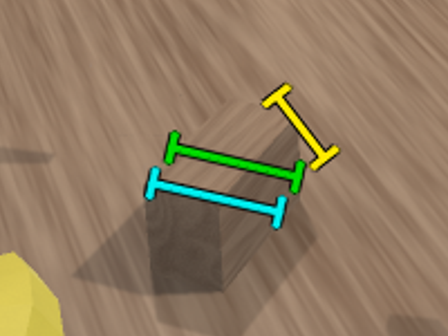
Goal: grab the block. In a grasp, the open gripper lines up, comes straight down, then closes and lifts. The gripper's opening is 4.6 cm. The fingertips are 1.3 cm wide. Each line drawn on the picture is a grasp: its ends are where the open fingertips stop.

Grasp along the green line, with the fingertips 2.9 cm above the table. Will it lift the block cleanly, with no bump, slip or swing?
Yes
